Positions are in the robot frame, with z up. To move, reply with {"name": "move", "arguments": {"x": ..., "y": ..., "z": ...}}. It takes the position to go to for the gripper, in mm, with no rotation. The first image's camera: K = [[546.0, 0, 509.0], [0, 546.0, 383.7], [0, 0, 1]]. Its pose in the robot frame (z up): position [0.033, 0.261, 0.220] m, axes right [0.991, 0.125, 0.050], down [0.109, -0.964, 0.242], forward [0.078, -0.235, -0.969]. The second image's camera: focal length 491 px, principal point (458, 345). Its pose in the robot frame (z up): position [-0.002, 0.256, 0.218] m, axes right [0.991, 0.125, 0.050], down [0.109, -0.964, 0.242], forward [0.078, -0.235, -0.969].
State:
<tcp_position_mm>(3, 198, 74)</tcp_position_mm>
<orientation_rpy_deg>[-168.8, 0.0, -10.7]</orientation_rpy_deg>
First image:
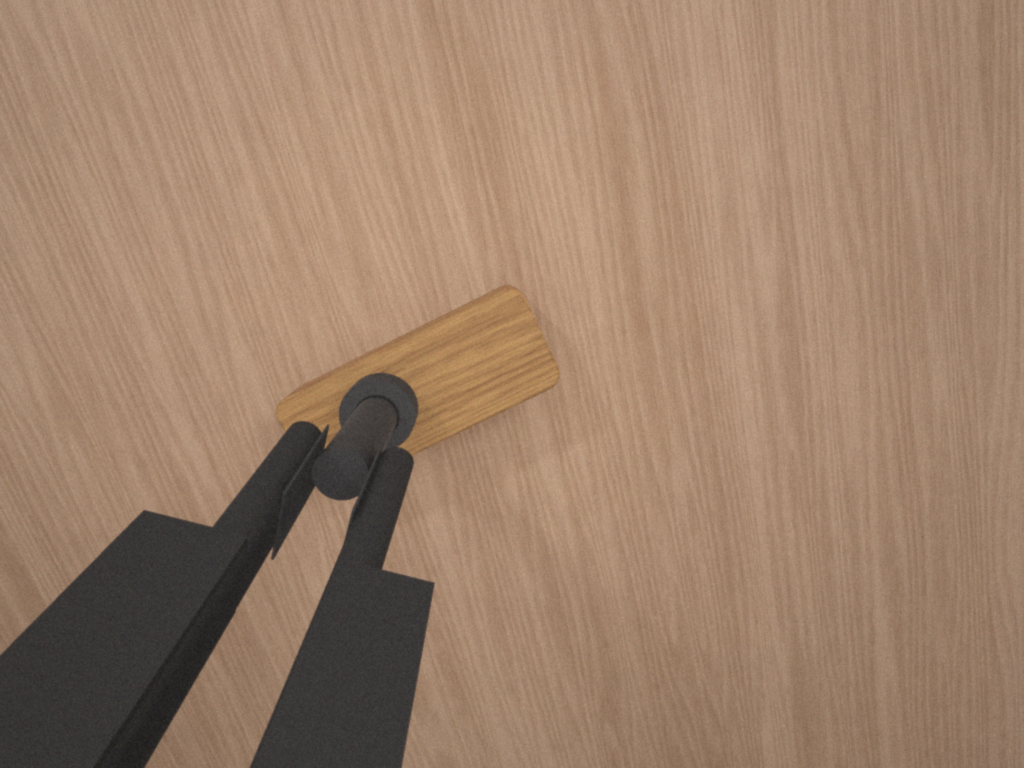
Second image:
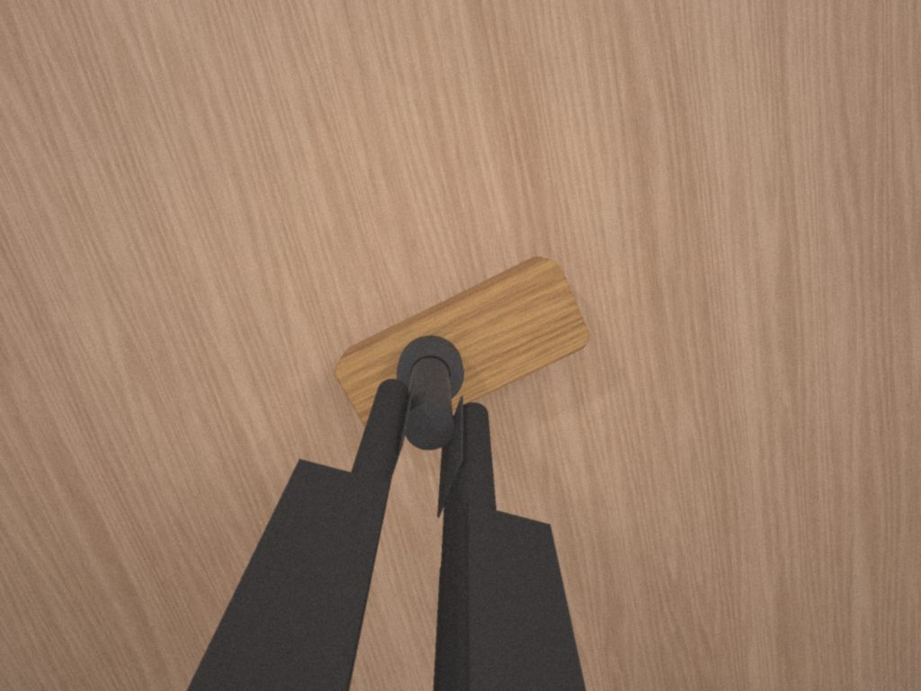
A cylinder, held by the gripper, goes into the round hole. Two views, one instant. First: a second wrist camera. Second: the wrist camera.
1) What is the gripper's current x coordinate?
3 mm

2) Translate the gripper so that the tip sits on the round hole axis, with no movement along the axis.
{"name": "move", "arguments": {"x": 3, "y": 198, "z": 74}}
